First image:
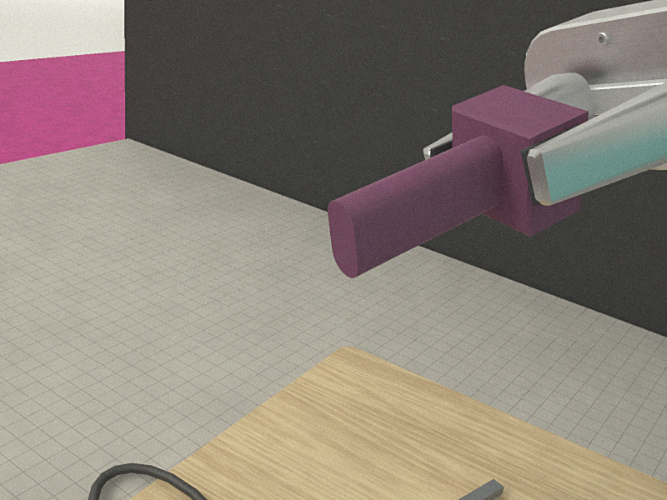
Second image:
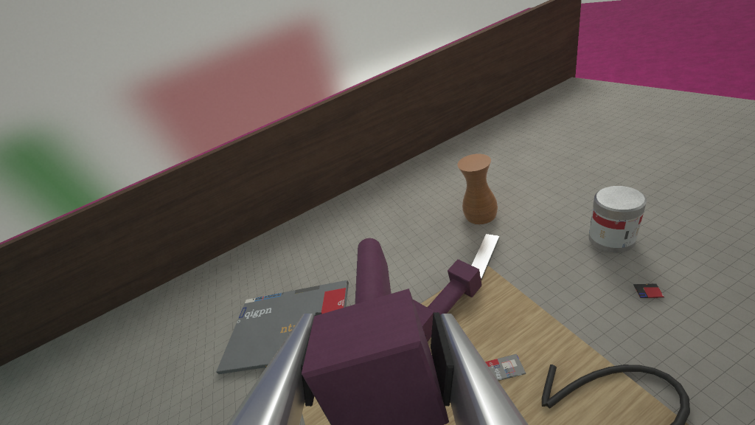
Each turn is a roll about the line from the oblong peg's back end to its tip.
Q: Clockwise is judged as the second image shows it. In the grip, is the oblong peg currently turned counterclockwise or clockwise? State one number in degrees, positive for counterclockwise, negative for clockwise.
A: 18
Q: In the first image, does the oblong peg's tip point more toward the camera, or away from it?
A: toward
